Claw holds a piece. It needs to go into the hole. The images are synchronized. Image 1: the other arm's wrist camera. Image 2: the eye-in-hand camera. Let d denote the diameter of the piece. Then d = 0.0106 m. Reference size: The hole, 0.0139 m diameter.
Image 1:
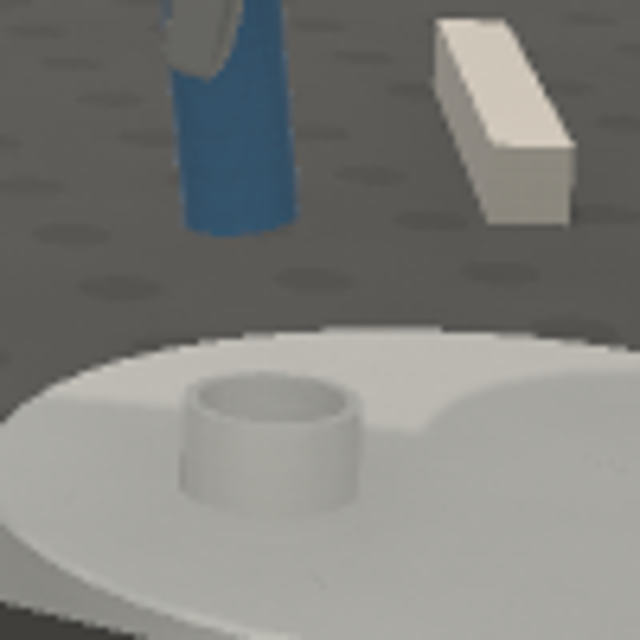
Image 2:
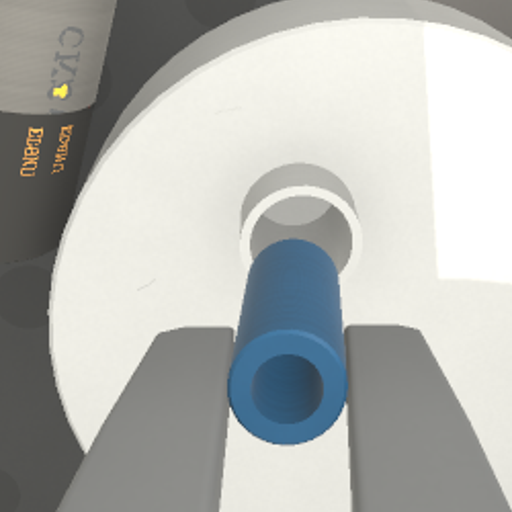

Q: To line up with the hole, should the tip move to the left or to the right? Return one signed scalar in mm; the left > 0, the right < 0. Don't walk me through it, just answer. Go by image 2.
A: -1.6

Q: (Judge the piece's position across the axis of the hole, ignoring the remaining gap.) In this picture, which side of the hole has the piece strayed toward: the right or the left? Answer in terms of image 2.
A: It has strayed toward the left.

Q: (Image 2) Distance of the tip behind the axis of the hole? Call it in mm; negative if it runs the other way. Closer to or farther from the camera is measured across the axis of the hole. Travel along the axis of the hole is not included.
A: -3.5

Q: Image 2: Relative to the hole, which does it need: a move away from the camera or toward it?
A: away

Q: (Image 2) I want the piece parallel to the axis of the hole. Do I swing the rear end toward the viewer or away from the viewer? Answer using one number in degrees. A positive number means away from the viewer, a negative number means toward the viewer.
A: 7

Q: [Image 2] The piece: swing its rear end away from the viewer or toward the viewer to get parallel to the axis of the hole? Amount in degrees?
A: Away, 7°

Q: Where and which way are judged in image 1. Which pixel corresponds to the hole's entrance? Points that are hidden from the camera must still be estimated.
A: [273, 399]

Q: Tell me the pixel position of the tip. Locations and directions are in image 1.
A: [241, 217]

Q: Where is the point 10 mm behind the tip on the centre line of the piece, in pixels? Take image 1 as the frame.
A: [231, 111]

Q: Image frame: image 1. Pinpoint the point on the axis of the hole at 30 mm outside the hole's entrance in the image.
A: [289, 82]

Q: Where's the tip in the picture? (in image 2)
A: [293, 283]

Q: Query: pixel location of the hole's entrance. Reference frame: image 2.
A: [301, 243]

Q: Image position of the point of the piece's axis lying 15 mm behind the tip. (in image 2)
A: [290, 340]

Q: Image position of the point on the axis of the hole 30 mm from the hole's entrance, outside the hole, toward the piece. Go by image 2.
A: [317, 372]

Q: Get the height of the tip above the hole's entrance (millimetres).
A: 17.5 mm

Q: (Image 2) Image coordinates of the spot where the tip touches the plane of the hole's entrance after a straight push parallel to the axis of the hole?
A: [287, 221]

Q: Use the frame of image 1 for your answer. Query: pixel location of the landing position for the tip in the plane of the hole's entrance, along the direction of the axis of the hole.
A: [232, 401]

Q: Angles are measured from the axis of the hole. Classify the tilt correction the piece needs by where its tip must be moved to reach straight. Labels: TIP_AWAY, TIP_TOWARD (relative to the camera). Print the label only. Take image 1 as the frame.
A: TIP_TOWARD

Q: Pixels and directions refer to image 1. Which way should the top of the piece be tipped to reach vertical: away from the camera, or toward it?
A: away
